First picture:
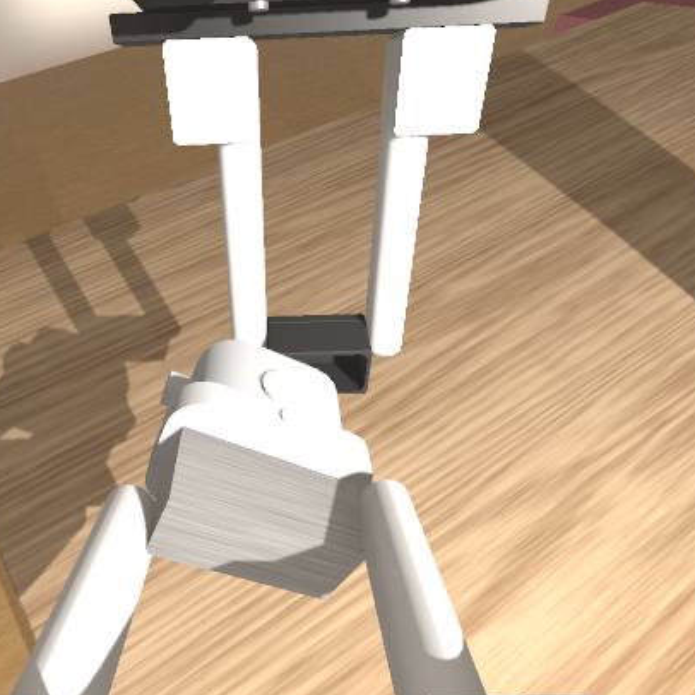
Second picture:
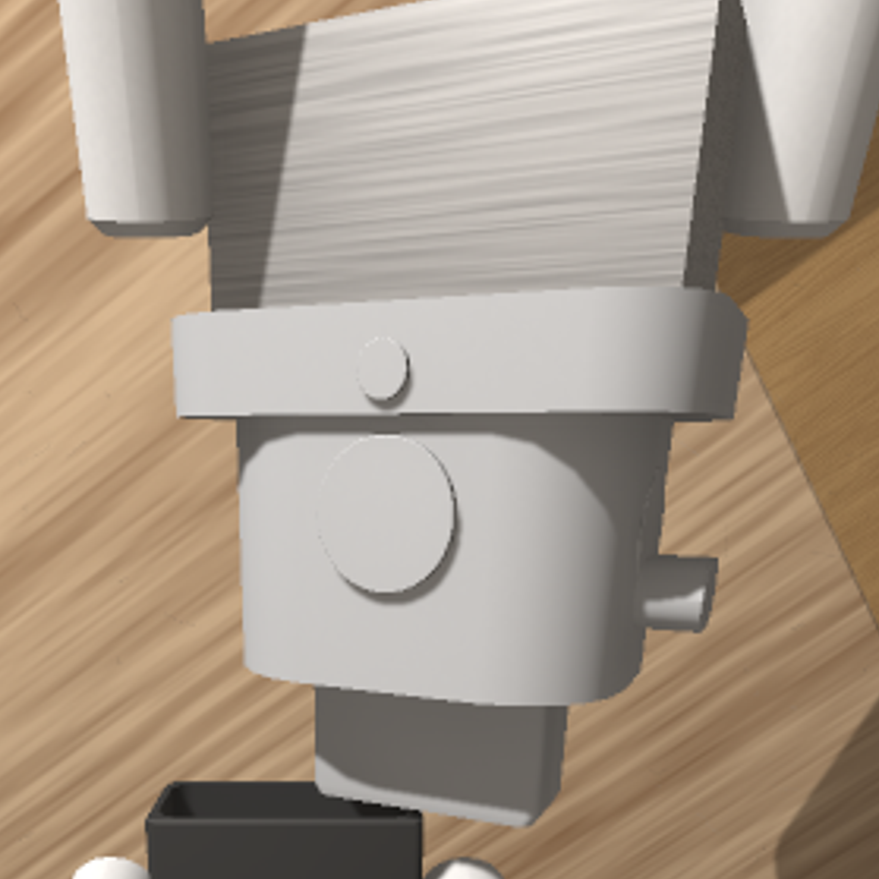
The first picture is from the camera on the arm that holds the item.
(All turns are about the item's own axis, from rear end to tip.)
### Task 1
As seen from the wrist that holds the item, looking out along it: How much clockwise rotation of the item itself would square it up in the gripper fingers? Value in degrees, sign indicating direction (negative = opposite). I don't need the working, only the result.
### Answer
-26
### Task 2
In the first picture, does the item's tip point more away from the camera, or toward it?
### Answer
Away
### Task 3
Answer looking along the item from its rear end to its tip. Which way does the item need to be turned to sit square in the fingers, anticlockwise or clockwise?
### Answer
Anticlockwise
